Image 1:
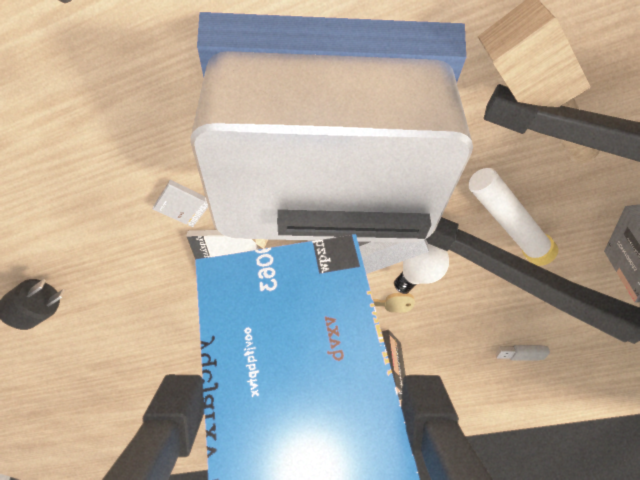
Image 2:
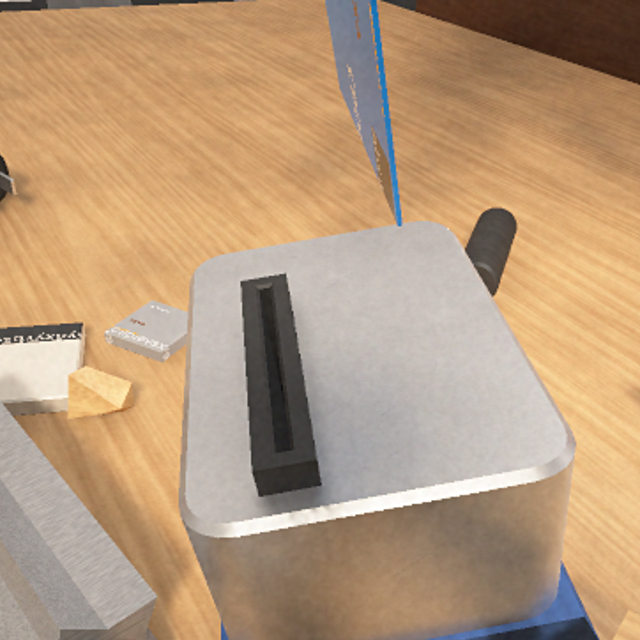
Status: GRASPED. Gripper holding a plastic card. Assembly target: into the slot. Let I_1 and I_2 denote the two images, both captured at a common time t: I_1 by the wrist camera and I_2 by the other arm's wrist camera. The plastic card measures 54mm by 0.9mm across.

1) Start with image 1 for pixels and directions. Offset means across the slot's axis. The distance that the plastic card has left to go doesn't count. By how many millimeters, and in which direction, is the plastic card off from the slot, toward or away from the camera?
28 mm toward the camera

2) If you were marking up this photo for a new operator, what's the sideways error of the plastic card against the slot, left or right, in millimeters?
Left, 28 mm

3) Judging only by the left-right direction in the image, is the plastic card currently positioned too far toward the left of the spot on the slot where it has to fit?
Yes

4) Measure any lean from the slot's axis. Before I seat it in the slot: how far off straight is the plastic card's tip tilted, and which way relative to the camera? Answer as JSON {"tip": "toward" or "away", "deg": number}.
{"tip": "toward", "deg": 4.7}

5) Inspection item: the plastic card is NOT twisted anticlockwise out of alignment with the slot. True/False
False

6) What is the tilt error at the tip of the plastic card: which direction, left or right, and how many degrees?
Left, 10.6°
